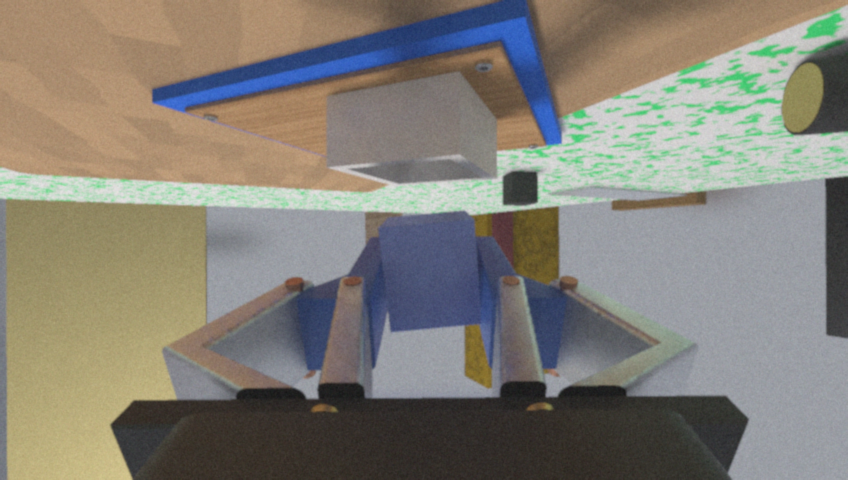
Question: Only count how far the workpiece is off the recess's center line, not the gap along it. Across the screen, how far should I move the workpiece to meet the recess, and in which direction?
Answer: 2.1 mm to the left

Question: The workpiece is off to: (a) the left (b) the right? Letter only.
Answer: b

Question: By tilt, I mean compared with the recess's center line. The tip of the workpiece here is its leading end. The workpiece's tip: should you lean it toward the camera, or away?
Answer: away

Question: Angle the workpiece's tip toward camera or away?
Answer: away

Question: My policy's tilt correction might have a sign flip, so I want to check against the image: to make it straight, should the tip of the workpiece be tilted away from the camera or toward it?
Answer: The tip should be tilted away from the camera.

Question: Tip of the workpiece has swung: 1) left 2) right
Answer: 1

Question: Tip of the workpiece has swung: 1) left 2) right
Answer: 1

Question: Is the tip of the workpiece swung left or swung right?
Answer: It's swung left.
